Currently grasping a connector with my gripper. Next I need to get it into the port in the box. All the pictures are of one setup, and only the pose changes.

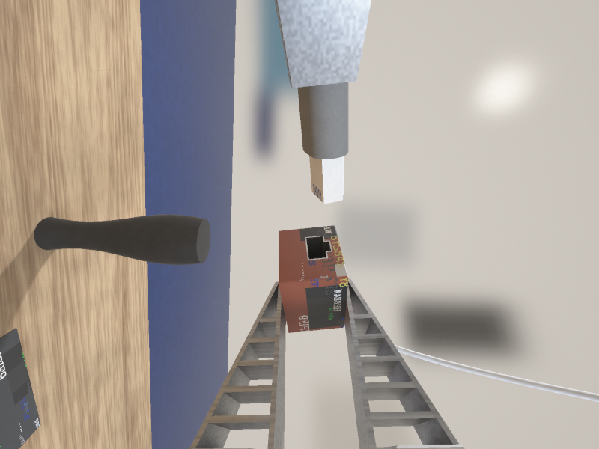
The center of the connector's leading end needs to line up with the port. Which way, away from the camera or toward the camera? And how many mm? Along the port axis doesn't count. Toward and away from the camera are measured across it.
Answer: toward, 0.4 mm
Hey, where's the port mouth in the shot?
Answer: (316, 247)

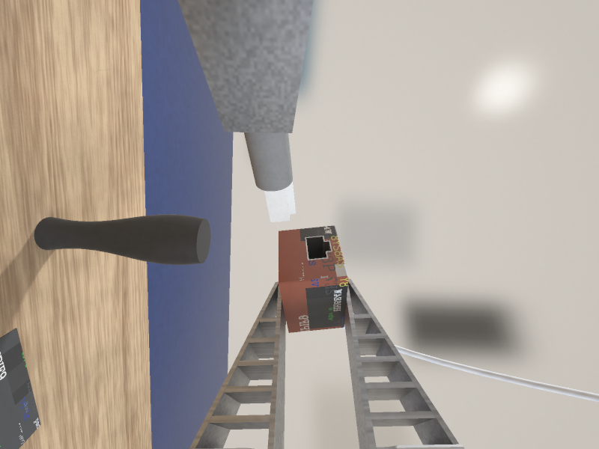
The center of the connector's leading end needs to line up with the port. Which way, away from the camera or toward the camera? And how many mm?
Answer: toward, 0.9 mm
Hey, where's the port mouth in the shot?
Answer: (316, 247)

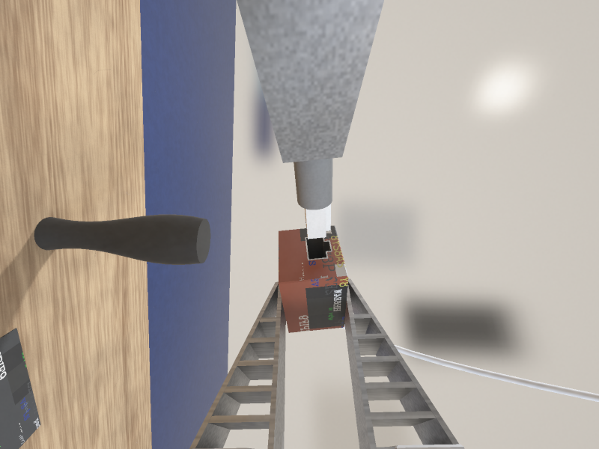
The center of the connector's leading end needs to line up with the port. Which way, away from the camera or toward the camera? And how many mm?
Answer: 0.0 mm
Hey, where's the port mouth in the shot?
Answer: (316, 247)

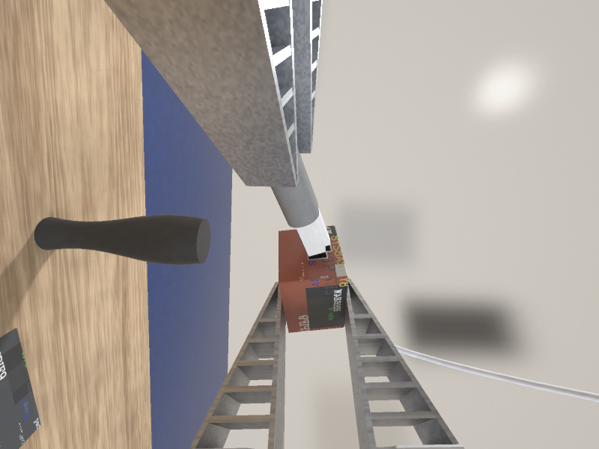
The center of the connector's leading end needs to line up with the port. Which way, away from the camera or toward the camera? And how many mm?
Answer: away, 2.4 mm
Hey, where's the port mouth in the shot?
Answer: (316, 247)
